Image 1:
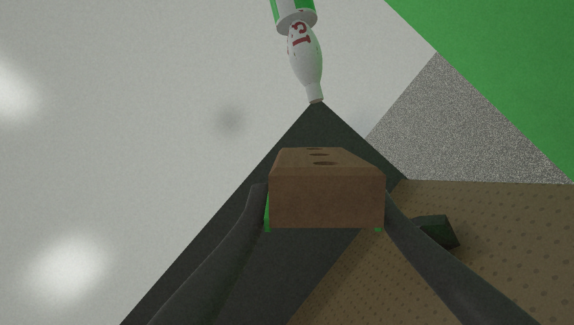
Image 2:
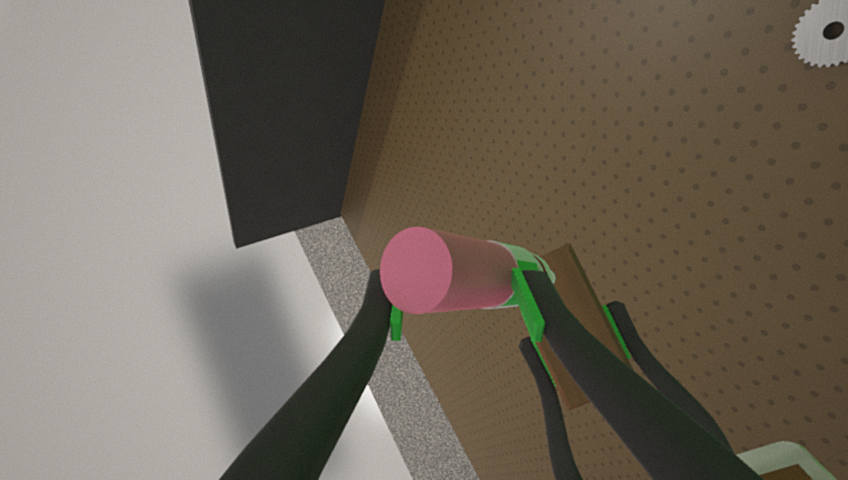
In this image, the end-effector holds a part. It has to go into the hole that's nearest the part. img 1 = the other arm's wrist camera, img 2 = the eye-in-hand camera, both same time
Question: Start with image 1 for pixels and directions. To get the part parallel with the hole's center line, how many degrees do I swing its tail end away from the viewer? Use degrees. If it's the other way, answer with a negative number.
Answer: -11
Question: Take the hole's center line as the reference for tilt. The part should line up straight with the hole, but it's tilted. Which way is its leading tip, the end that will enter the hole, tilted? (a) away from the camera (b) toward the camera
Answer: b
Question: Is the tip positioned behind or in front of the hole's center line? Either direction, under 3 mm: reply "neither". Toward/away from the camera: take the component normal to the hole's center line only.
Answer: neither
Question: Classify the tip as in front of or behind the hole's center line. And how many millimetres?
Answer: 1.3 mm behind
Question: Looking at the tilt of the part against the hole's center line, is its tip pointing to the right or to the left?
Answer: Right
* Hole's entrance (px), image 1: (314, 148)
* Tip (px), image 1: (316, 101)
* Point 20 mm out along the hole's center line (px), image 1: (315, 101)
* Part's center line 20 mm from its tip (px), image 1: (305, 56)
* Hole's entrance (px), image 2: (546, 277)
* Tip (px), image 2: (546, 278)
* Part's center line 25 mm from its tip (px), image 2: (522, 276)
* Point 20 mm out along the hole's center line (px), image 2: (546, 282)
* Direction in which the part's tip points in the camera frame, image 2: [0.53, 0.08, 0.84]
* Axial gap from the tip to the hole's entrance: 20.3 mm
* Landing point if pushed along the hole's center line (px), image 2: (546, 274)
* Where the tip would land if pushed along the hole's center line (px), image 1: (315, 148)
